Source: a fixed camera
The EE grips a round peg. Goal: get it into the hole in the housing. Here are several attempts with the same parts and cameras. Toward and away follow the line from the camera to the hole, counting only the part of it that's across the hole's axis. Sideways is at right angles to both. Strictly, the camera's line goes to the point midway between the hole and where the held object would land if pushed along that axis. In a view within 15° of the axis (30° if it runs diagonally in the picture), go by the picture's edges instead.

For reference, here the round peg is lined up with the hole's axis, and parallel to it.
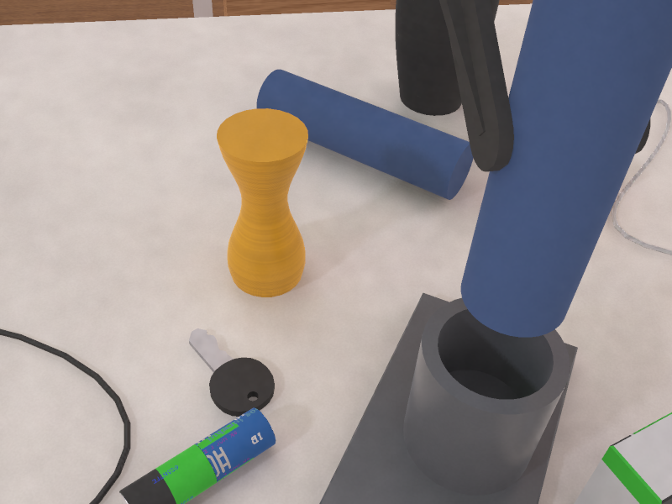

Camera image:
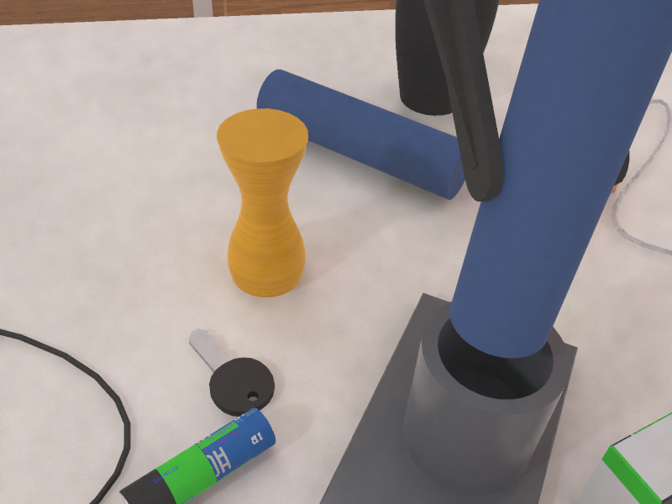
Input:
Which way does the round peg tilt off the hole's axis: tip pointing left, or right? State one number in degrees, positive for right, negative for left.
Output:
-1.2
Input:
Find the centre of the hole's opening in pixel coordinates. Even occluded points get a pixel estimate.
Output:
(495,350)

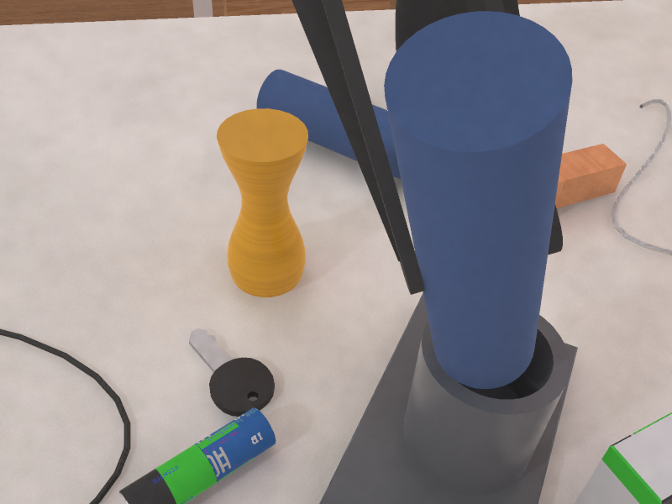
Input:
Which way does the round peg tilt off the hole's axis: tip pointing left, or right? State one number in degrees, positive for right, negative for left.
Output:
+6.5
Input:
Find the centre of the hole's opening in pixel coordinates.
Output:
(495,350)

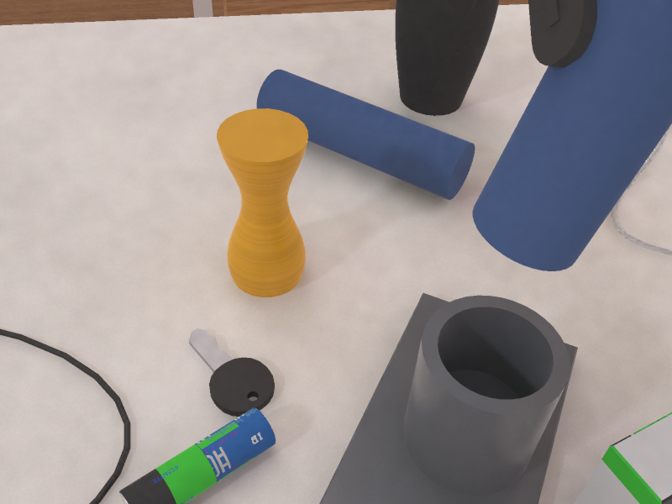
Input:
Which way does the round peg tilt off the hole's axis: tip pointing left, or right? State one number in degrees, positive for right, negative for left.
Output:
-11.2
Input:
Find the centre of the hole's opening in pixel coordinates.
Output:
(495,350)

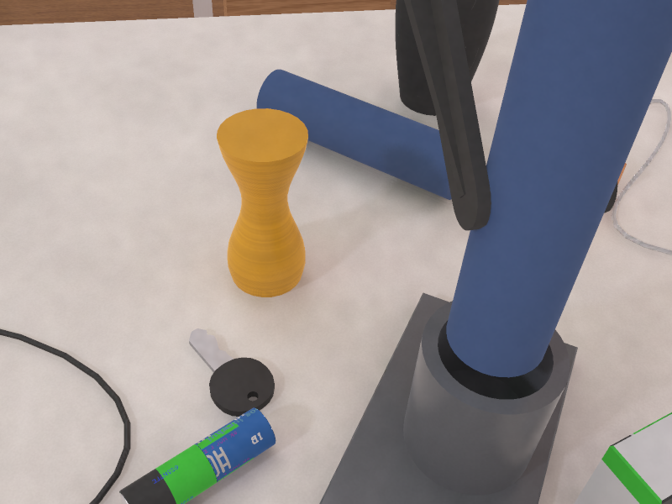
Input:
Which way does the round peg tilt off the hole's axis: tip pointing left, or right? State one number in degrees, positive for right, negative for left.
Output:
0.0
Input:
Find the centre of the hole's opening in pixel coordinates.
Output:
(495,350)

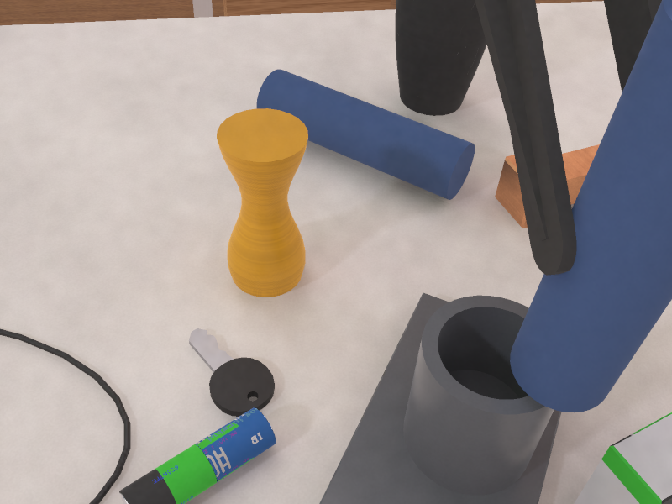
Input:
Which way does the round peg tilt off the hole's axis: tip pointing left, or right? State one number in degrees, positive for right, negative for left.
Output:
-2.1
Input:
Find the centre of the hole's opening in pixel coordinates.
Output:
(495,350)
